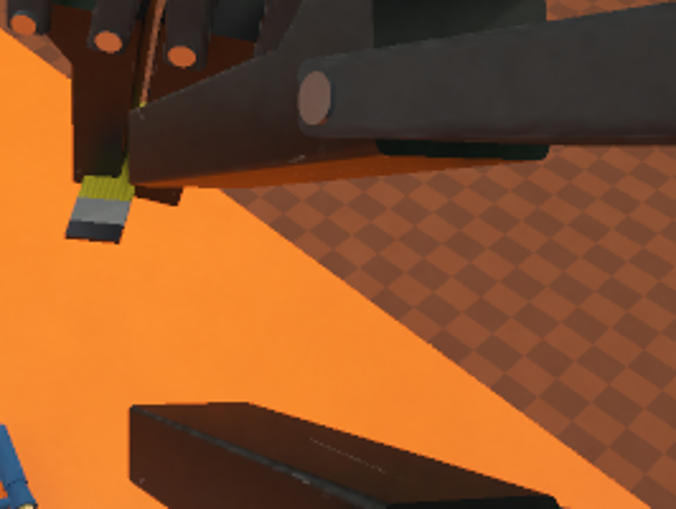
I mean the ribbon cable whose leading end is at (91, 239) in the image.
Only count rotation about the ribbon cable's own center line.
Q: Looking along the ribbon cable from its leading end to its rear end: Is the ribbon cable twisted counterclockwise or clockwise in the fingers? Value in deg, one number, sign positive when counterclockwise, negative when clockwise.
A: 14
